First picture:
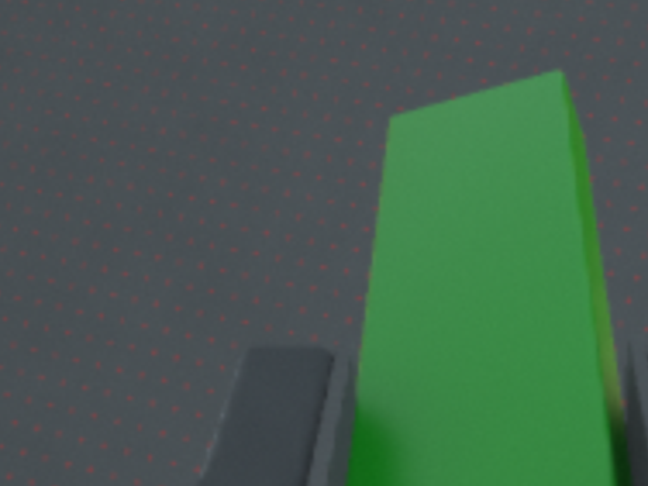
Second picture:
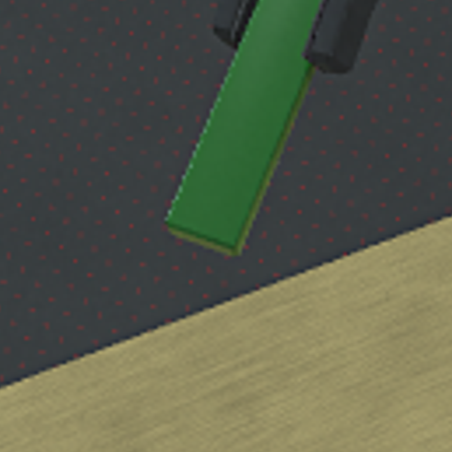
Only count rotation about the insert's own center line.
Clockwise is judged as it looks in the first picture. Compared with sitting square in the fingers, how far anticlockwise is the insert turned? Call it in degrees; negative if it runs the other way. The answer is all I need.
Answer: 16.8

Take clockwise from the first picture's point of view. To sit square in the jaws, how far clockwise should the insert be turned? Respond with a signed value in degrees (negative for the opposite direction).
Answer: 16.8
